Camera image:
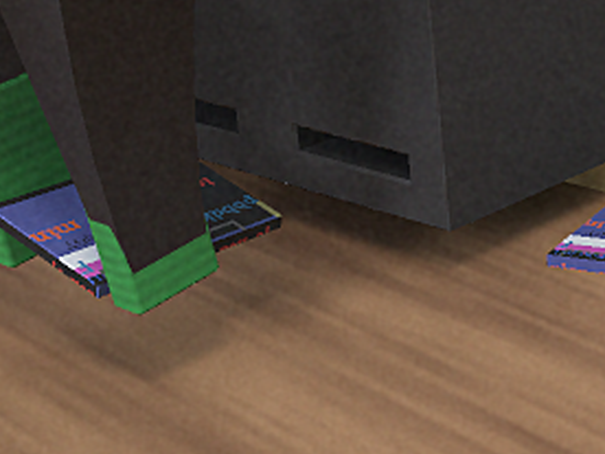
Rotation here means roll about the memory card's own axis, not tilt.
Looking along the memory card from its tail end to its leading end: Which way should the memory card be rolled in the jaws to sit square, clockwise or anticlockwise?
anticlockwise

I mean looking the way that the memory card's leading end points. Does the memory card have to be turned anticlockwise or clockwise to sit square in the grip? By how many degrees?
16.4° anticlockwise

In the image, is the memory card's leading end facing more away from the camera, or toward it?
away

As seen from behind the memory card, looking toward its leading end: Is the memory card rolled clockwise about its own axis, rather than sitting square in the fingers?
yes

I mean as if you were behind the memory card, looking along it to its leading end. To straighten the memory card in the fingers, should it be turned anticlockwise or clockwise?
anticlockwise
